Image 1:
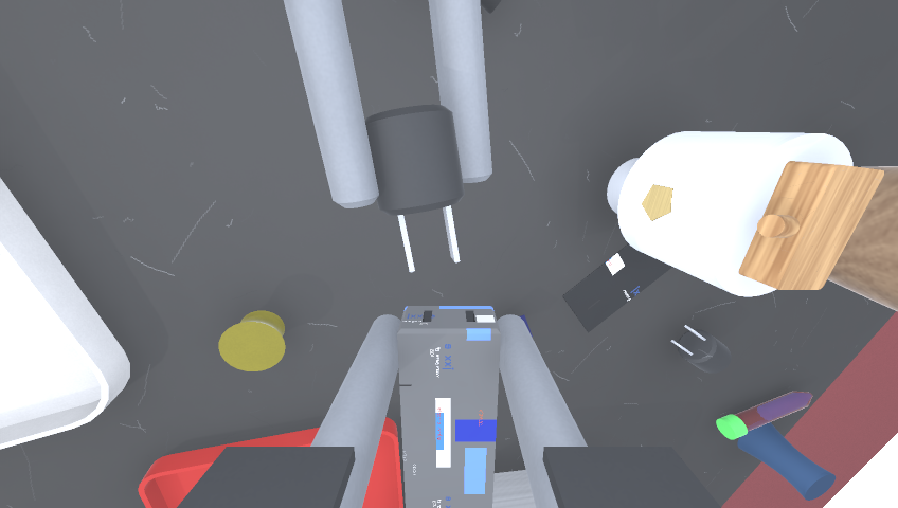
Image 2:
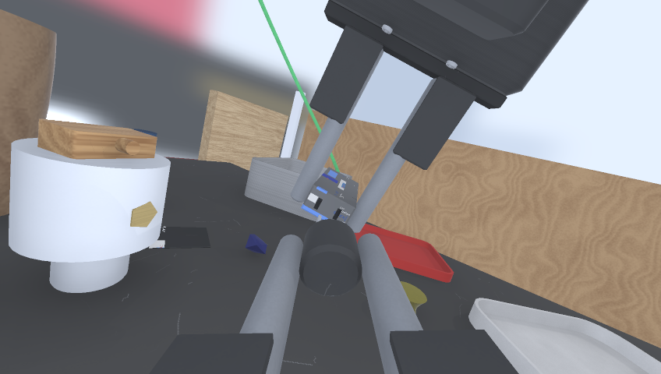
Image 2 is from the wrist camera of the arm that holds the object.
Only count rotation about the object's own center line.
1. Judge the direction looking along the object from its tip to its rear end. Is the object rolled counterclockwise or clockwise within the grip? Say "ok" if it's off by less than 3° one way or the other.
Counterclockwise
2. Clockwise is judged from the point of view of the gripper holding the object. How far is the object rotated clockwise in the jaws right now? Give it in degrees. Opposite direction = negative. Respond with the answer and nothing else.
18
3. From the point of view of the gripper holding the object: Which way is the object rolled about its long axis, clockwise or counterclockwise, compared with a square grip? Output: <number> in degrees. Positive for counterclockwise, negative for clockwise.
-18
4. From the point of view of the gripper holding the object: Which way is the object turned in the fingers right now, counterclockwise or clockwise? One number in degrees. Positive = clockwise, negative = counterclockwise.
18
